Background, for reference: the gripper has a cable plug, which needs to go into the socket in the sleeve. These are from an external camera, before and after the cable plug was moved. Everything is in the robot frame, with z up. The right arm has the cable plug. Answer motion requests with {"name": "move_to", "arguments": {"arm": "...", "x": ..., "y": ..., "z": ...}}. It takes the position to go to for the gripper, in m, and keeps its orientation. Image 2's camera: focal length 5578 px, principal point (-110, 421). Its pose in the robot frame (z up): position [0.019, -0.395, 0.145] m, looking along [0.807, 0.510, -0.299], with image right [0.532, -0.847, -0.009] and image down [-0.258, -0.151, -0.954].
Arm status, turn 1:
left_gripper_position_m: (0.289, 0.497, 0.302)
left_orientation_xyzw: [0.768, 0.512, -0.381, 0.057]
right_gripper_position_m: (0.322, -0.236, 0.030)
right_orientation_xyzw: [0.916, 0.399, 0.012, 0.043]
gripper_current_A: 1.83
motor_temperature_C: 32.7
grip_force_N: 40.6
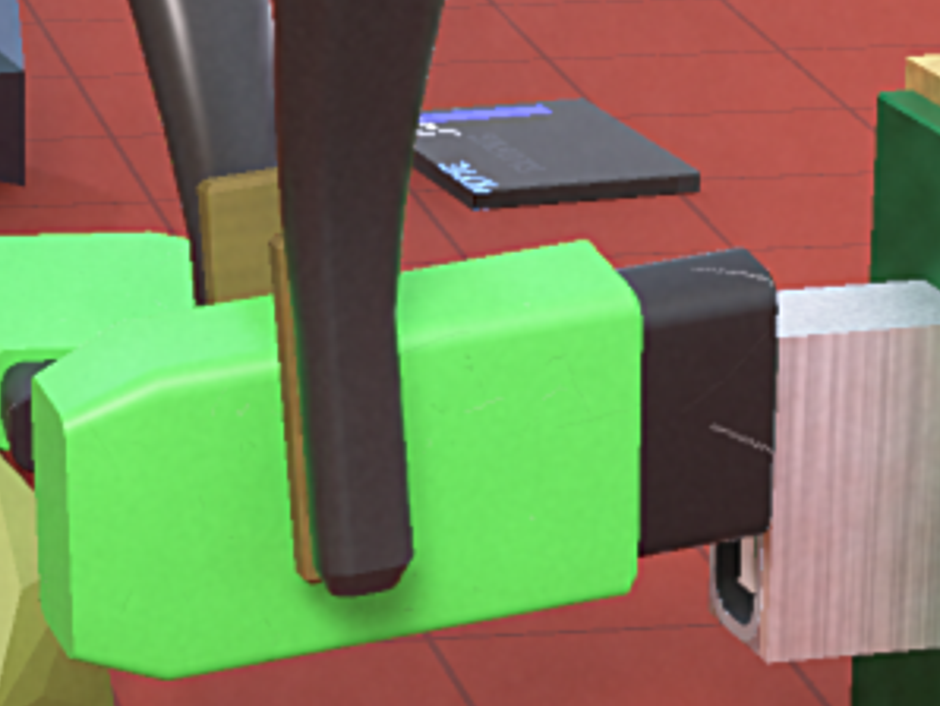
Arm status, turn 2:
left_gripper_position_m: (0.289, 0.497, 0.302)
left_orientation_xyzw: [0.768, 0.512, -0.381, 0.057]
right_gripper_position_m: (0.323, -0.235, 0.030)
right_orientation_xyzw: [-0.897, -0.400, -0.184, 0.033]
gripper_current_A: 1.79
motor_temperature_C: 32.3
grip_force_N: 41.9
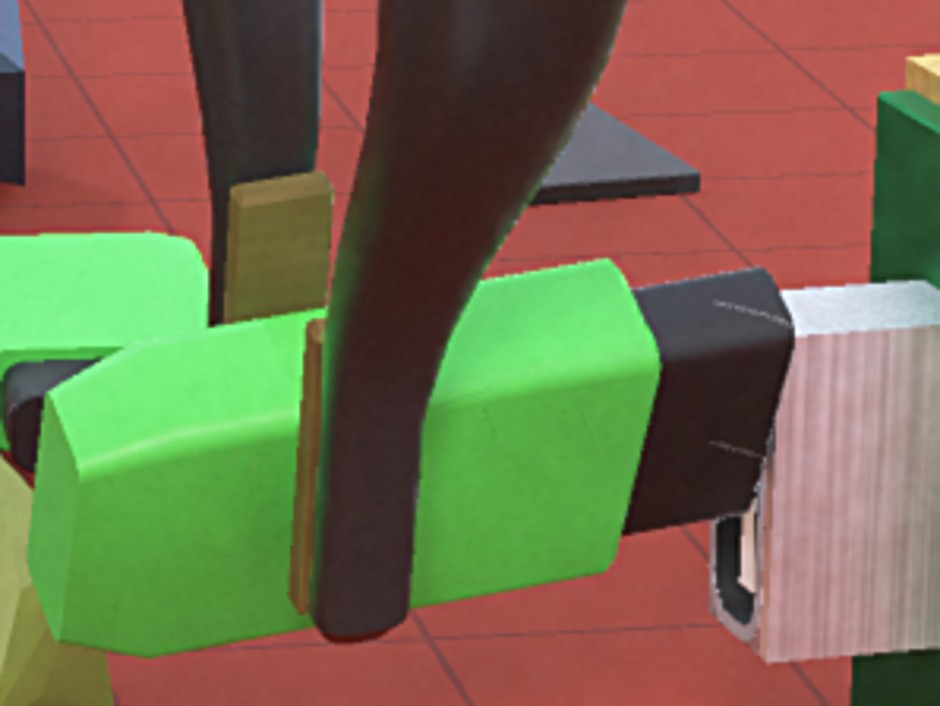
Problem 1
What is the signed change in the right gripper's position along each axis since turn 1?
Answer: (0.001, 0.001, 0.000)

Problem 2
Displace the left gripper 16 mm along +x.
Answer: {"name": "move_to", "arguments": {"arm": "left", "x": 0.305, "y": 0.497, "z": 0.302}}
